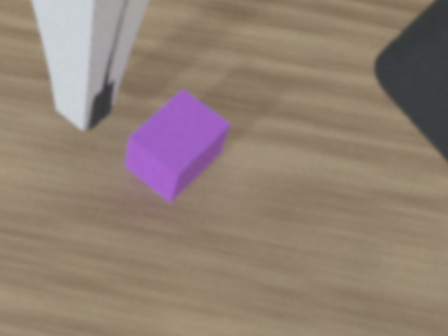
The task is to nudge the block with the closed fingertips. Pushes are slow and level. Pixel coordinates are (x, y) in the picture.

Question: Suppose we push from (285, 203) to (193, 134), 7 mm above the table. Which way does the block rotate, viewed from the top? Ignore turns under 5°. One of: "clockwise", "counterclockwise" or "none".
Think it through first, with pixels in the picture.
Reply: In the picture, it goes mostly left.
The center of mass is at (176, 145). Projected to the push's height, it's at (175, 149).
The push's line passes above the center of mass.
Pushing left, above the center of mass, turns it counterclockwise.
Answer: counterclockwise
